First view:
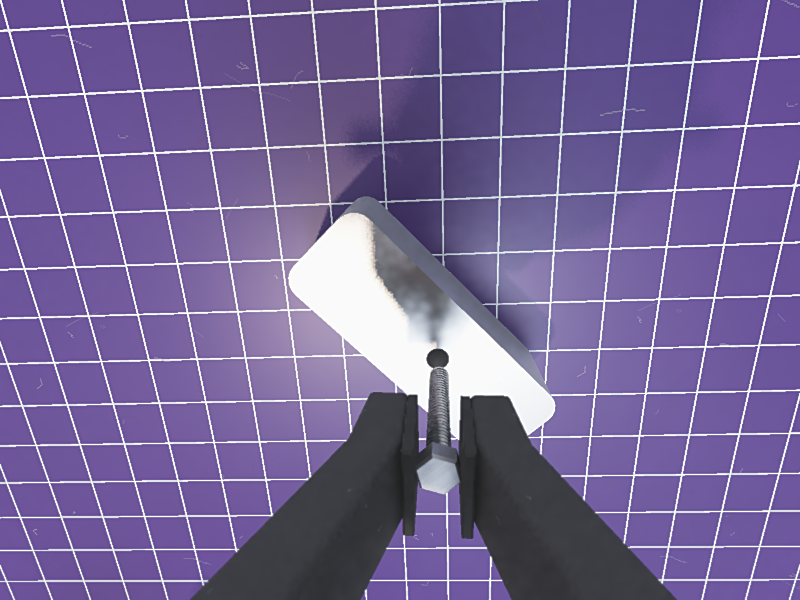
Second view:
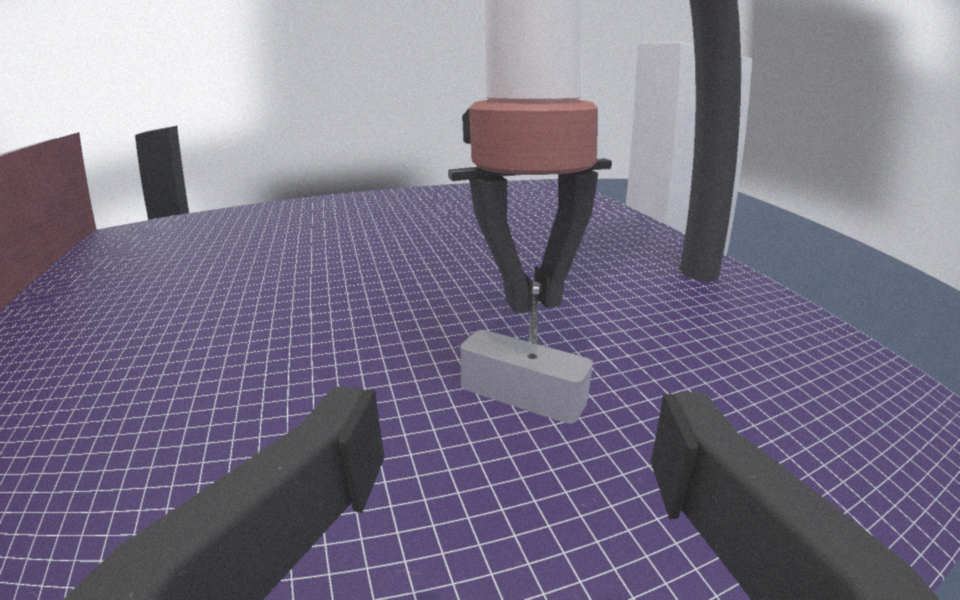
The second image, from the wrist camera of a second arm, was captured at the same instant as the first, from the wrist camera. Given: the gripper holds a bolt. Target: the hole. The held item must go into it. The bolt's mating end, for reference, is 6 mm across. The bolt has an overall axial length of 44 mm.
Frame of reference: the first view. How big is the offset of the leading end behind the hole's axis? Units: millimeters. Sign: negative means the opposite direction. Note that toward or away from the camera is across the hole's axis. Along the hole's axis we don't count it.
-0.4
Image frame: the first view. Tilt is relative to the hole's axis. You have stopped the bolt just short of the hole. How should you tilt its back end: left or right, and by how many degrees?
Right, 2.6°
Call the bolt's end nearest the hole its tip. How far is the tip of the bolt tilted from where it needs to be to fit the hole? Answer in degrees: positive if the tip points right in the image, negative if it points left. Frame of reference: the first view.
+2.6°
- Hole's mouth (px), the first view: x=437, y=359
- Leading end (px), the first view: x=439, y=374
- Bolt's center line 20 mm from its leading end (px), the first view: x=438, y=412
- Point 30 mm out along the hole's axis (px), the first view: x=442, y=410
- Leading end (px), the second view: x=533, y=342
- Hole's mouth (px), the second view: x=532, y=356
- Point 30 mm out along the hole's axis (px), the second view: x=535, y=319
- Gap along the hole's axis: 11.4 mm
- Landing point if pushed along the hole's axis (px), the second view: x=532, y=356
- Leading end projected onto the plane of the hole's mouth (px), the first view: x=437, y=357
